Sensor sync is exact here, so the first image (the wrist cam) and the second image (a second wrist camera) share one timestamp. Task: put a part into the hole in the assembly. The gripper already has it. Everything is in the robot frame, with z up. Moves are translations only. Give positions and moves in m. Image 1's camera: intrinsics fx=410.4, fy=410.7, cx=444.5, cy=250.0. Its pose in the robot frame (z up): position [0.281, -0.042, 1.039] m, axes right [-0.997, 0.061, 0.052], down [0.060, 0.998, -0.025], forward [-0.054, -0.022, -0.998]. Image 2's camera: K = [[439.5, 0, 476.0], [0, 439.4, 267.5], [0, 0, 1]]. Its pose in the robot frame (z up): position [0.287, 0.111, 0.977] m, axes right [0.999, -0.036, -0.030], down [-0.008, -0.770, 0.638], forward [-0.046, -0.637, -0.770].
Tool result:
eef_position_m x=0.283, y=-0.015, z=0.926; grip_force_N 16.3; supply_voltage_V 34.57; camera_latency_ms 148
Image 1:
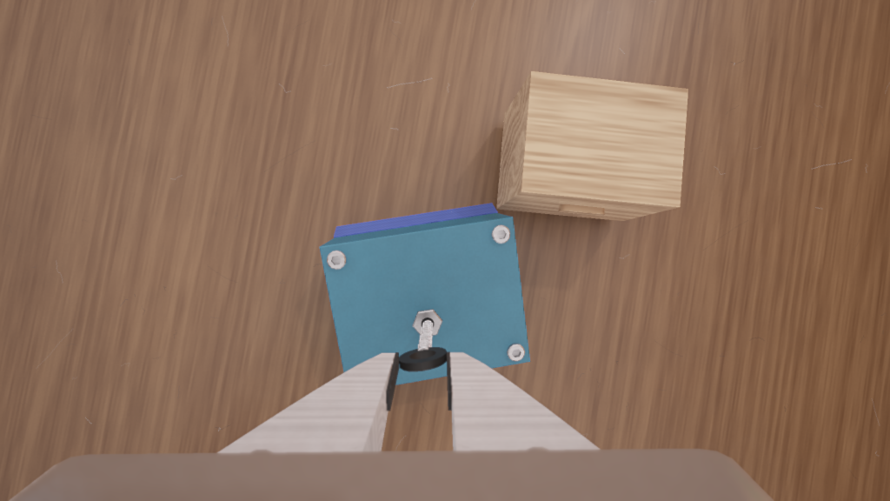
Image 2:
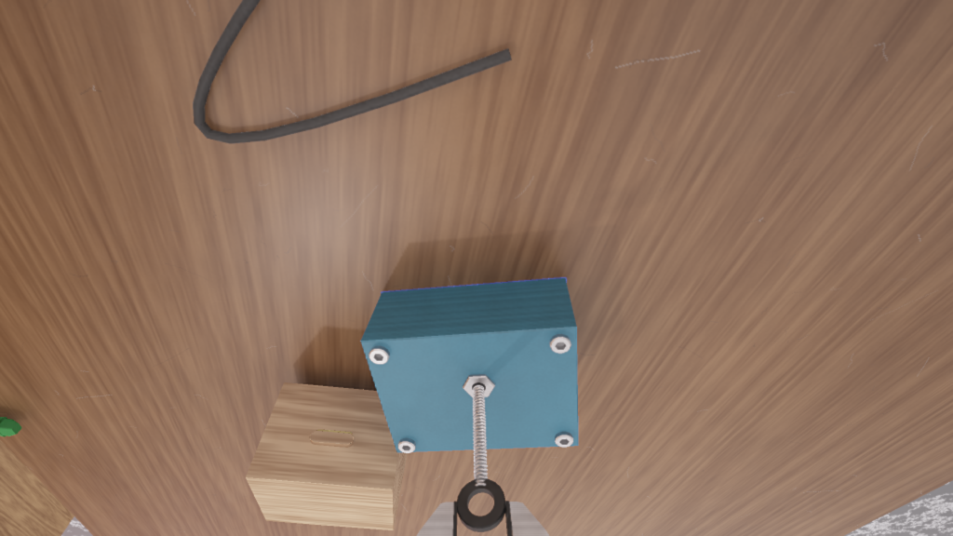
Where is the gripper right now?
x=0.283, y=-0.015, z=0.926
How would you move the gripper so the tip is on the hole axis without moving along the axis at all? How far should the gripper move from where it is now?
x=0.000, y=0.000, z=0.000
